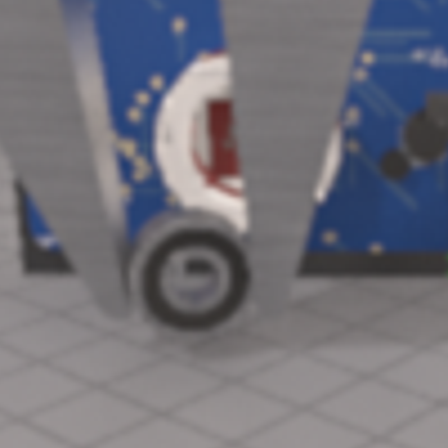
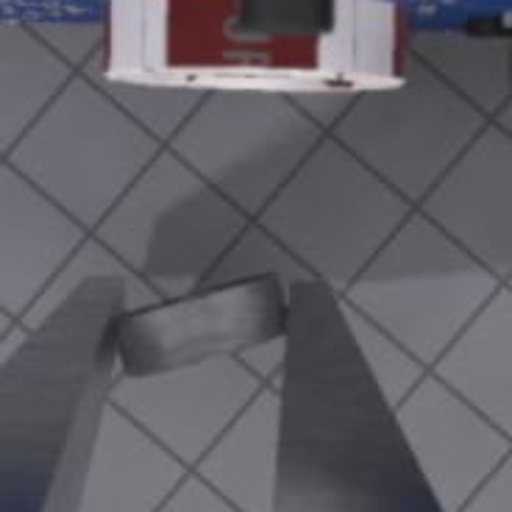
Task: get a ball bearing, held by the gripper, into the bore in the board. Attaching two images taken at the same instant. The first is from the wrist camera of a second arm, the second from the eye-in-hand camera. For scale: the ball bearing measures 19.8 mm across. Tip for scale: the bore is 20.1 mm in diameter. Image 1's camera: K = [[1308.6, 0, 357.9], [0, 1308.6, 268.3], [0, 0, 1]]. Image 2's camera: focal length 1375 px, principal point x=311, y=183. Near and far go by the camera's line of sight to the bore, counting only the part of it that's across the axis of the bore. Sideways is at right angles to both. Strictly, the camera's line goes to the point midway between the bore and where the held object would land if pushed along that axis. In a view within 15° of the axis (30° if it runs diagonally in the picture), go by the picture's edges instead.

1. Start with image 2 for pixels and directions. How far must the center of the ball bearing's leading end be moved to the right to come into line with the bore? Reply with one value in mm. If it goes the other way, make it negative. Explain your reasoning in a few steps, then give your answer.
Leading end at x=194, y=295, bore at x=254, y=82
Gap along the axis ≈ 23.7 mm
Pushed straight in, it lands at x=198, y=87
Its miss has a component of 55.5 px to the left
Scale that way ≈ 9.22 px/mm
Offset = 55.5 / 9.22 = 6.0 mm
Final answer: 6.0
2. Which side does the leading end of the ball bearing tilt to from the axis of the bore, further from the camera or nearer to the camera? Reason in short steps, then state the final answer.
If it were straight, the ball bearing would be seen about 96° from end-on
It's seen about 92° from end-on
Its rear end leans 96 - 92 = 4° nearer to the camera, so its leading end points further from the camera
Final answer: Further
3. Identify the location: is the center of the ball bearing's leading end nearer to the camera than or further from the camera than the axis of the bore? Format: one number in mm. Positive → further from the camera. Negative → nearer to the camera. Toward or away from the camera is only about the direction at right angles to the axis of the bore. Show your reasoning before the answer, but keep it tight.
Image 2: leading end at x=194, y=295, bore at x=254, y=82
Image 1: leading end at x=189, y=267, bore at x=247, y=145
Let g be the gap along the axis, d the offset away from image 2's camera, and s the offset to the right in image 2
s ≈ -6.0 mm
In image 2 it looks 24.4 mm out along the axis: 1.0 g + 0.06 d = 24.4
In image 1 it looks 21.0 mm out along the axis: 0.27 g + 0.91 d - 0.32 s = 21.0
Solving: g = 23.6 mm, d = 14.0 mm
Final answer: 14.0
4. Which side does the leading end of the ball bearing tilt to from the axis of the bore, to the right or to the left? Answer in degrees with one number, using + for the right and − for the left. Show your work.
Leading end at x=194, y=295
10 mm back along its center line: x=217, y=380
If it were straight, that would be at x=192, y=382
The difference has a component of 25.6 px to the right
At about 8.8 px/mm, that's 25.6 / 8.8 = 2.9 mm
Its rear end leans asin(2.9 / 10) = 17° that way, so its leading end points to the left
Final answer: -17
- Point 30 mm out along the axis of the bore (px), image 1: x=226, y=197
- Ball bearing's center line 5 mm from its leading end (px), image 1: x=194, y=277
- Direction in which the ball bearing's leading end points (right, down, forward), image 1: [-0.27, -0.30, 0.91]
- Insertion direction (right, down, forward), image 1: [0.03, -0.34, 0.94]
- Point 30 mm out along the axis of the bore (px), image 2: x=247, y=370
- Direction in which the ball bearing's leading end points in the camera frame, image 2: [-0.27, -0.96, 0.02]
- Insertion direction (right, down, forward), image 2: [0.02, -1.00, -0.02]
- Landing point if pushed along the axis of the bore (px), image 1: x=209, y=220
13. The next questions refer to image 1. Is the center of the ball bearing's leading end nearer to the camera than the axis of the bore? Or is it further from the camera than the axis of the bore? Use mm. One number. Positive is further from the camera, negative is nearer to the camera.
15.1
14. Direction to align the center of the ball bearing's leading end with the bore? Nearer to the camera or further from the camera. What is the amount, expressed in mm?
15.1 mm nearer
